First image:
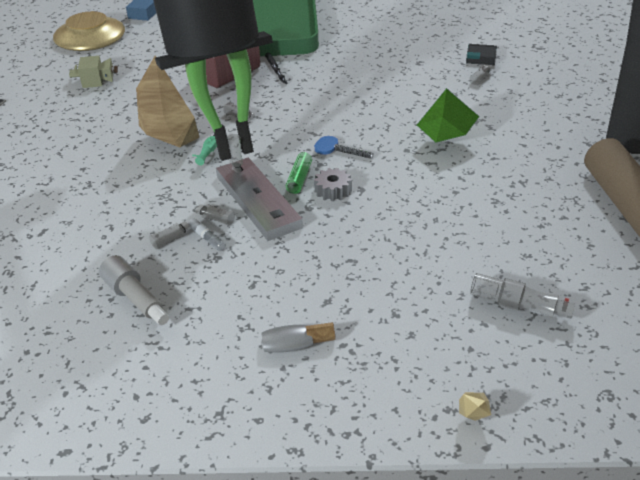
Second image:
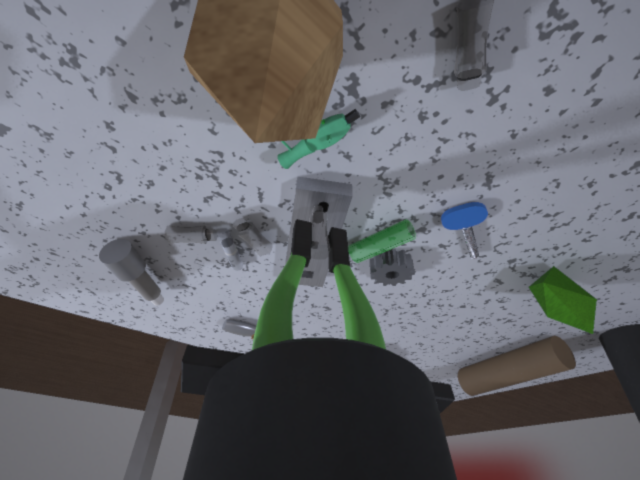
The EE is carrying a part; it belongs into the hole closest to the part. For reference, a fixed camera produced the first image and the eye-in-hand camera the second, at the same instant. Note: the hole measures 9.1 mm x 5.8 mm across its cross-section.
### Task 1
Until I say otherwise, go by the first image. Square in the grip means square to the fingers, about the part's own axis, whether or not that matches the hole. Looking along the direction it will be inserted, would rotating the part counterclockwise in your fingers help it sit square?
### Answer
No
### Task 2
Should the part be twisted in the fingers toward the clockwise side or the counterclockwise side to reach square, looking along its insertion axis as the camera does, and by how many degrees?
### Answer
the clockwise side, 8 degrees
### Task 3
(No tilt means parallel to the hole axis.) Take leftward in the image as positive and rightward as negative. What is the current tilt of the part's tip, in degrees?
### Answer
2°
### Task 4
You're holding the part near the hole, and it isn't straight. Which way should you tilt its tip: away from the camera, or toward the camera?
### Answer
away
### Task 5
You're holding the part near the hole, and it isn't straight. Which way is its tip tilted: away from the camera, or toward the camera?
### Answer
toward
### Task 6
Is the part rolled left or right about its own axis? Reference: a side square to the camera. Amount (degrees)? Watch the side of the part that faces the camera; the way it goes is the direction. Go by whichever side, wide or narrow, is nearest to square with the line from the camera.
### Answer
Can't tell exactly from this view: somewhere between 10° right and 48° right. A closer look or another angle would help.
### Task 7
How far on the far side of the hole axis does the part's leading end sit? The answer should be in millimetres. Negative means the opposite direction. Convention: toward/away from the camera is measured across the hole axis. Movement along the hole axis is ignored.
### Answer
-3.1
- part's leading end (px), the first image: (237, 170)
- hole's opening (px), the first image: (239, 168)
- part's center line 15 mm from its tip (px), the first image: (235, 153)
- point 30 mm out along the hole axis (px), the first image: (235, 137)
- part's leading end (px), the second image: (317, 210)
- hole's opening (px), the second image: (323, 207)
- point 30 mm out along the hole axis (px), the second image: (321, 251)
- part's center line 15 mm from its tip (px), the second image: (318, 230)
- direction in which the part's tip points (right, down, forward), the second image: [-0.05, -0.74, 0.67]
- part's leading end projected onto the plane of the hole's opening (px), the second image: (317, 209)
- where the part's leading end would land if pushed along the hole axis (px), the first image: (237, 171)
